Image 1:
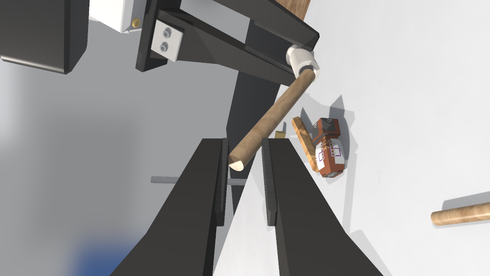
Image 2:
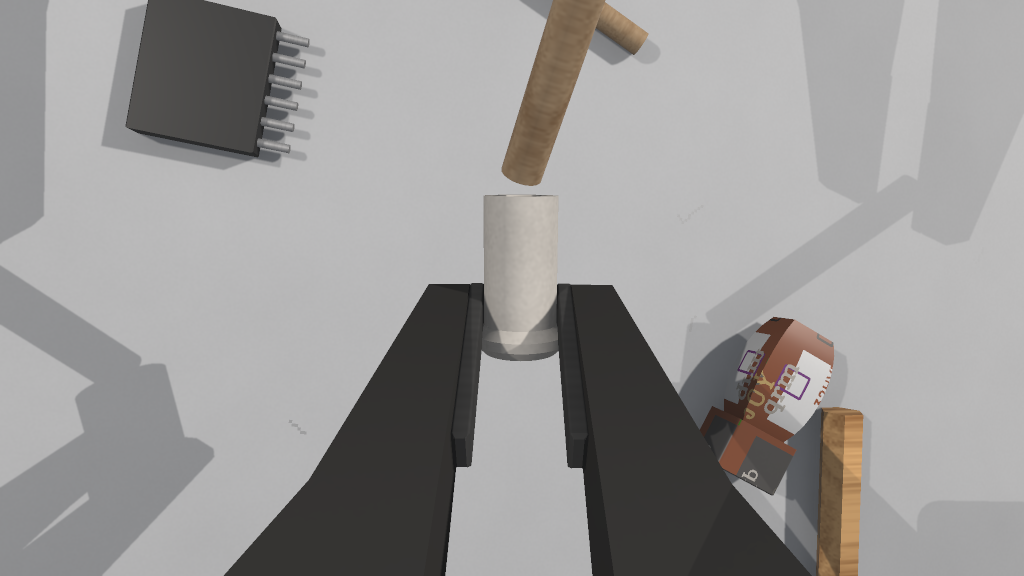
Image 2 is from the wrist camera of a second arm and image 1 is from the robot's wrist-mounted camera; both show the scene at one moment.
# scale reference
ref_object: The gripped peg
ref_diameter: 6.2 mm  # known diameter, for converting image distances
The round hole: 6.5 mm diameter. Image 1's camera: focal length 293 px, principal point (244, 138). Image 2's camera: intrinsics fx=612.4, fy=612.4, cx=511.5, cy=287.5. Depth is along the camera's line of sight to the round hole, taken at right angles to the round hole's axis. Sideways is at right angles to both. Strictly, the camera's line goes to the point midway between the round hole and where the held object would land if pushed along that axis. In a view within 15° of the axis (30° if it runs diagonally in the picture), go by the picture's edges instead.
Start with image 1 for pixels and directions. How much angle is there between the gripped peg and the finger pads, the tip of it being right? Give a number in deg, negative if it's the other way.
+31

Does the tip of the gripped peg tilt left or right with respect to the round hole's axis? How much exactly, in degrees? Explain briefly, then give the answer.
Tip at (308, 75)
50 mm back along its center line: (253, 141)
If it were straight, that would be at (338, 140)
The difference has a component of 79.0 px left
At about 3.17 px/mm, that's 79.0 / 3.17 = 24.9 mm
Its tail end leans asin(24.9 / 50) = 30° that way, so its tip points right
So: Right, 30°

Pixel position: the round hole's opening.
(307, 72)

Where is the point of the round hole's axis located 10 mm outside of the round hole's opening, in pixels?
(311, 81)

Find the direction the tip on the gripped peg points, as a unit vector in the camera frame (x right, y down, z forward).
[0.51, -0.58, 0.64]

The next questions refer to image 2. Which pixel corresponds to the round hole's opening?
(520, 195)

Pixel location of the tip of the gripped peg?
(521, 174)

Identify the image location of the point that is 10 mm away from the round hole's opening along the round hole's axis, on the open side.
(521, 126)

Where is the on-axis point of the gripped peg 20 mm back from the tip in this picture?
(565, 40)

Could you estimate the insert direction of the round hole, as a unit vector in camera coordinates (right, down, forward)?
[0.00, 0.98, 0.18]

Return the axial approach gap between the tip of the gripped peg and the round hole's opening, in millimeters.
3.1 mm

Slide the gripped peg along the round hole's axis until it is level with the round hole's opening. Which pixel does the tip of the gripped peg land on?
(521, 195)

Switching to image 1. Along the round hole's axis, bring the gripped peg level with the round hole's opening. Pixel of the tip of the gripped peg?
(307, 72)
